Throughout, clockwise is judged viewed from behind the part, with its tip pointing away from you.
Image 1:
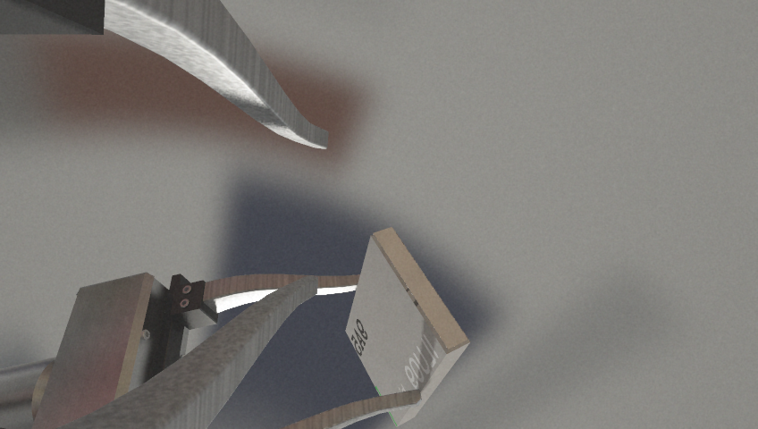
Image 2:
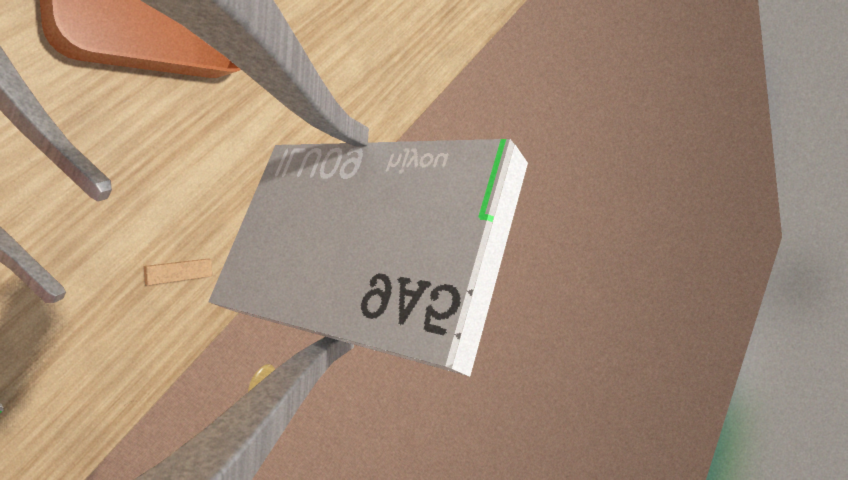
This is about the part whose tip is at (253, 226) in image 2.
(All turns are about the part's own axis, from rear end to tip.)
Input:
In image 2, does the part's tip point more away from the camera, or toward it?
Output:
away
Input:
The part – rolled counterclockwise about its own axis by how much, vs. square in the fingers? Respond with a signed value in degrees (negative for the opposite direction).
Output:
-23
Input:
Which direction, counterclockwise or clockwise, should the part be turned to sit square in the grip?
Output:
counterclockwise
